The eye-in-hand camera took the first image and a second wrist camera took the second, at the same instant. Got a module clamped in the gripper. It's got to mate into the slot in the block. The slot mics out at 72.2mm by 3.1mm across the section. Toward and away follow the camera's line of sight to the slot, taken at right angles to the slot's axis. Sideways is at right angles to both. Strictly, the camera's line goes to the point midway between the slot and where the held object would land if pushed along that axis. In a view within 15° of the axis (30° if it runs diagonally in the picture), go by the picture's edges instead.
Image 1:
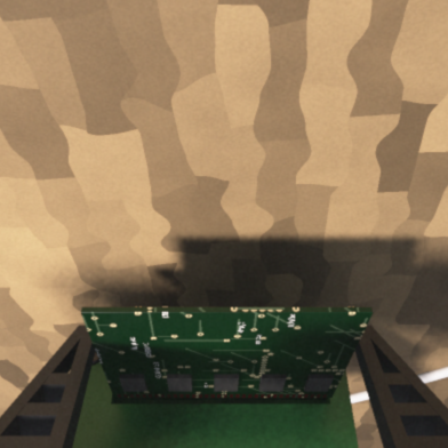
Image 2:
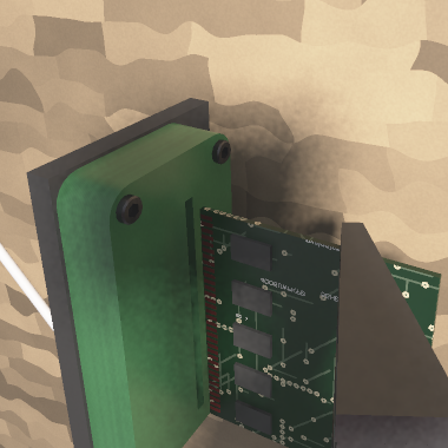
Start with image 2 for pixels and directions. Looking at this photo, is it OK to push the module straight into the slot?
Yes. It's lined up and straight, so push it straight in.
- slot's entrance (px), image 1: (220, 399)
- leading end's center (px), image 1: (222, 395)
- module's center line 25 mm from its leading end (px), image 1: (224, 367)
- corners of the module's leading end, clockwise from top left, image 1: (118, 392), (326, 392), (327, 398), (118, 398)
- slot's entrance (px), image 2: (195, 311)
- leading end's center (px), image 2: (206, 317)
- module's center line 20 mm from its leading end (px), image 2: (268, 340)
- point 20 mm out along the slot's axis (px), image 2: (256, 333)
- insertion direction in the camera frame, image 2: [-0.91, -0.19, 0.37]
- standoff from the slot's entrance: 0.004 m
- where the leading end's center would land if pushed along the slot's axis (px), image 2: (195, 313)
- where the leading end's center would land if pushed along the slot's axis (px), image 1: (222, 399)
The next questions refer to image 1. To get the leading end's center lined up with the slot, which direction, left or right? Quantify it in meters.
0.001 m left
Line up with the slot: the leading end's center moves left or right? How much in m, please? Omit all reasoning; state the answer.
0.001 m left
